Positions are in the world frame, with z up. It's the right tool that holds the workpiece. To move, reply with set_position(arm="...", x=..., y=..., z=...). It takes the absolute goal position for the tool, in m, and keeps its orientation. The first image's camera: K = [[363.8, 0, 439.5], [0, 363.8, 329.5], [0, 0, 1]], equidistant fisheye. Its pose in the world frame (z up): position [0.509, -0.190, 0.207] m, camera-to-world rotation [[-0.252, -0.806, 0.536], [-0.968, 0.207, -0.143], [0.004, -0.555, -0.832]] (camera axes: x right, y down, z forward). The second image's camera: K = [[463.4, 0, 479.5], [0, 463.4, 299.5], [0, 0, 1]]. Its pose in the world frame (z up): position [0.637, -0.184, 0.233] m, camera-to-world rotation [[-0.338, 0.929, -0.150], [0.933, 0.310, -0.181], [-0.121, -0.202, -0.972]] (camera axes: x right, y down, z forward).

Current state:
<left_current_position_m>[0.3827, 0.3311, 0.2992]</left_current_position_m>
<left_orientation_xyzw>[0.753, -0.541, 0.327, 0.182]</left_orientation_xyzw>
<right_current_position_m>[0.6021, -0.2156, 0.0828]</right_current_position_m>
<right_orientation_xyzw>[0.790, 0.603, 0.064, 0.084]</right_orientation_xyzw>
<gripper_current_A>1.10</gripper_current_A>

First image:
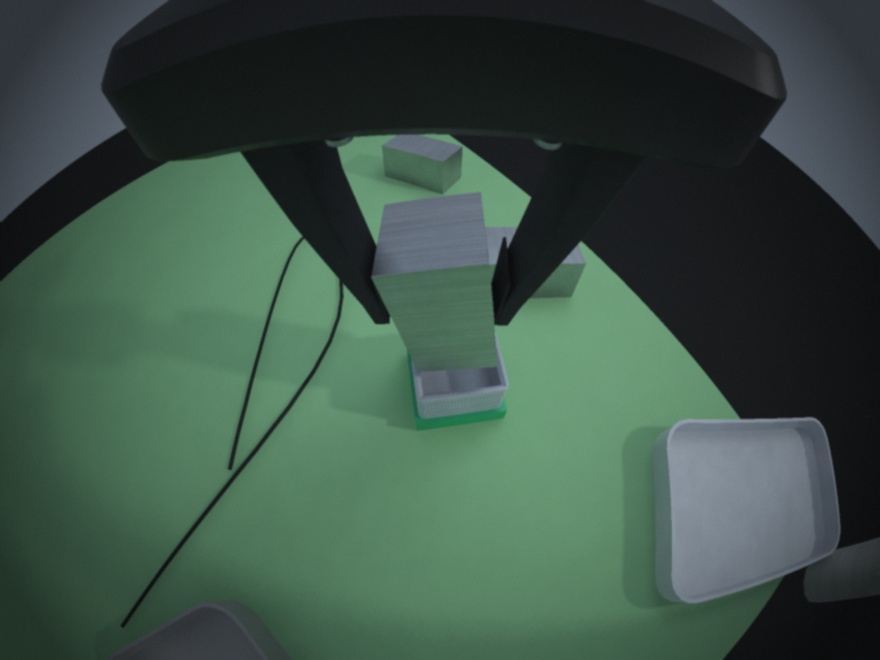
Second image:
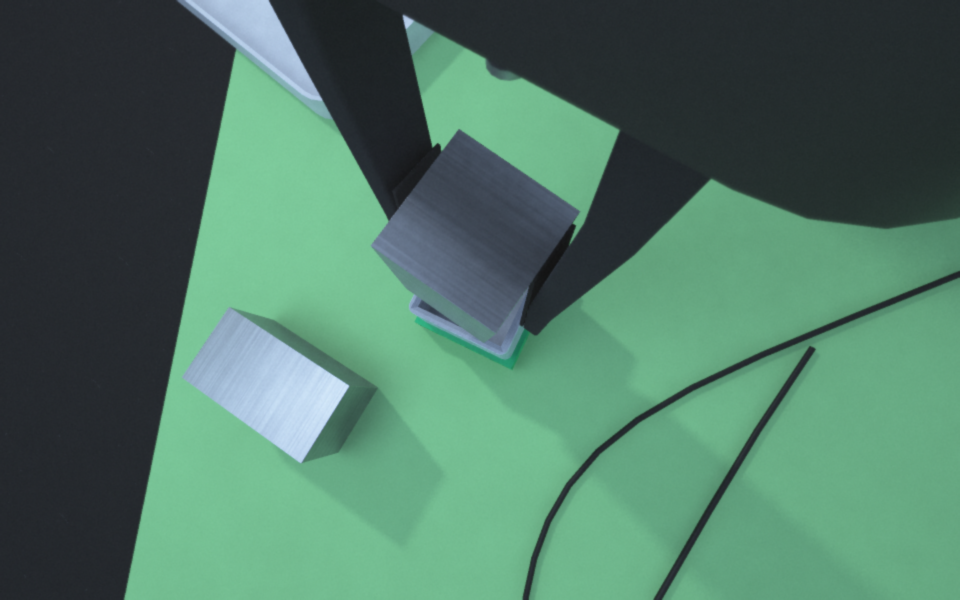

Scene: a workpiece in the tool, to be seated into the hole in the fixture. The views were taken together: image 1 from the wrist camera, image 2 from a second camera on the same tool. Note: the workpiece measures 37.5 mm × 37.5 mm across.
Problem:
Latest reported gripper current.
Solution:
1.10 A
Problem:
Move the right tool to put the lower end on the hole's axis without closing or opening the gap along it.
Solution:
set_position(arm="right", x=0.6005, y=-0.2155, z=0.0828)
